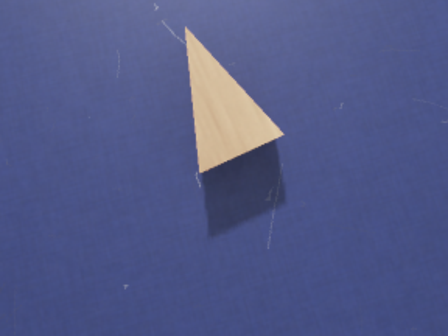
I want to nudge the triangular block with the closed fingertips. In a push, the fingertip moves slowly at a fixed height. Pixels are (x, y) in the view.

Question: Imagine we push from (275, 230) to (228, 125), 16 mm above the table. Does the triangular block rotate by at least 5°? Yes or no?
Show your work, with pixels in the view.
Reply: In the view, it goes mostly up.
The center of mass is at (221, 113).
The push's line passes through the center of mass.
Pushing up, through the center of mass, slides it with almost no turn.
Answer: No
